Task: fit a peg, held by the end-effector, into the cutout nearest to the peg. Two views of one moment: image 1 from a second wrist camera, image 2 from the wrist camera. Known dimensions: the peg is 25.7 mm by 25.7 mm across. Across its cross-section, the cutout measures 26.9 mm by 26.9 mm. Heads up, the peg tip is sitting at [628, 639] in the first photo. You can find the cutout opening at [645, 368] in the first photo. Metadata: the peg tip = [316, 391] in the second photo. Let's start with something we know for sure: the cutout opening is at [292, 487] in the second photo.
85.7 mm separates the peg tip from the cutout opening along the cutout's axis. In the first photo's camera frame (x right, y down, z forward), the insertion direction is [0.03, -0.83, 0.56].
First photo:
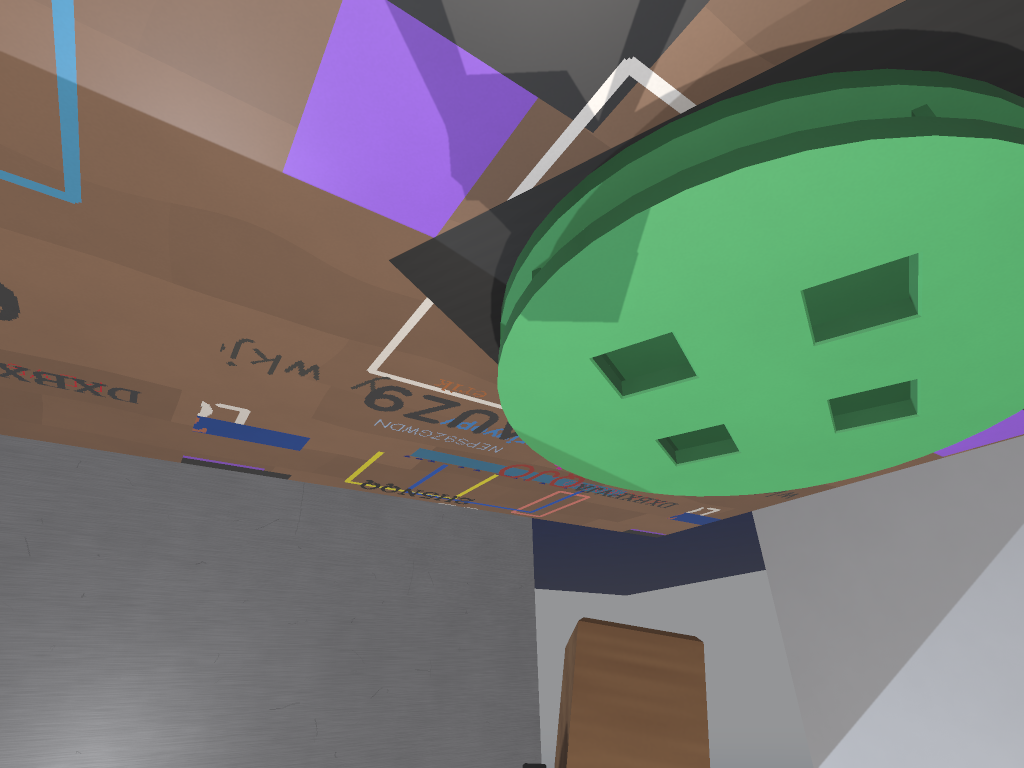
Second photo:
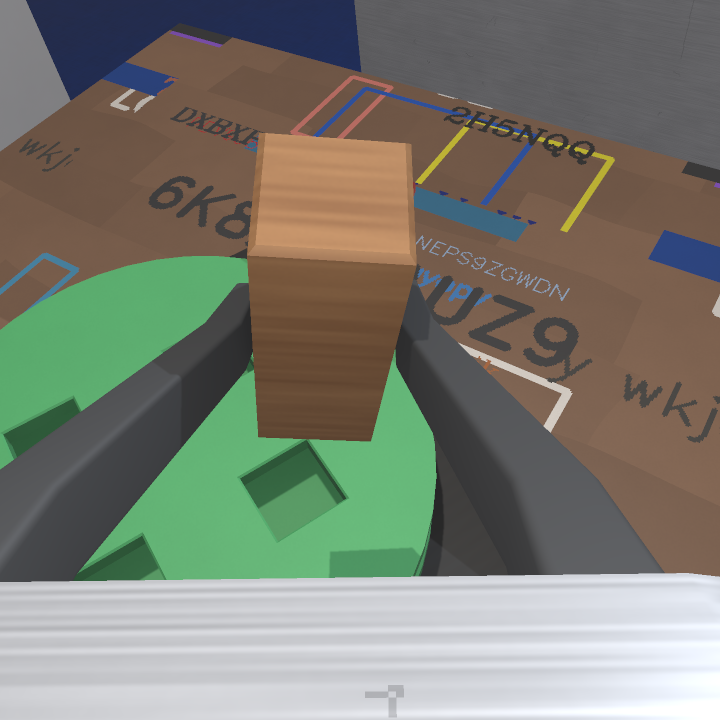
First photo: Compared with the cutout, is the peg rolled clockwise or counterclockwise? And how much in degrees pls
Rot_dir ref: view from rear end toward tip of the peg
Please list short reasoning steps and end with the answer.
Across its tip, its midline runs from [576, 630] to [680, 648]
Matched to the cutout, that would run from [581, 638] to [679, 640]
So it's rolled about 33° clockwise
So: clockwise, 33°
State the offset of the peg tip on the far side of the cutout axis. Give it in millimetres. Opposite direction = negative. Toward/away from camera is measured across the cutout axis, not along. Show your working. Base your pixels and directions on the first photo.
The first photo: tip at [628, 639], cutout at [645, 368]
The second photo: tip at [316, 391], cutout at [292, 487]
Let g be the gap along the axis, d the offset away from the first photo's camera, and s the offset to the right in the first photo
s ≈ -12.1 mm
In the first photo it looks 60.3 mm out along the axis: 0.82 g + 0.58 d + 0.02 s = 60.3
In the second photo it looks 20.0 mm out along the axis: 0.41 g + 0.91 d + 0.04 s = 20.0
Solving: g = 85.0 mm, d = -15.8 mm
So: -15.8
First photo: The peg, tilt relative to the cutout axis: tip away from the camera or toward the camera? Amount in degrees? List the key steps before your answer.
If it were straight, the peg would be seen about 81° from end-on
It's seen about 77° from end-on
Its rear end leans 81 - 77 = 4° toward the camera, so its tip points away from the camera
So: away, 4°
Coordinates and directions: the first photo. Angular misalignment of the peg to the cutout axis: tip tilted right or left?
right
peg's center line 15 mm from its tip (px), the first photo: [626, 715]
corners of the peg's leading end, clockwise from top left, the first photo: [583, 617], [695, 636], [666, 658], [571, 641]
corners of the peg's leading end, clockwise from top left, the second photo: [270, 347], [365, 352], [365, 438], [264, 434]
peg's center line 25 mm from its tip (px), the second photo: [321, 337]
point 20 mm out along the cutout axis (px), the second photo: [285, 462]
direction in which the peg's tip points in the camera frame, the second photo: [-0.10, 0.50, 0.86]
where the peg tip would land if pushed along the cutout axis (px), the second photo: [337, 522]
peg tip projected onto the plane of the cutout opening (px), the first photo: [604, 342]
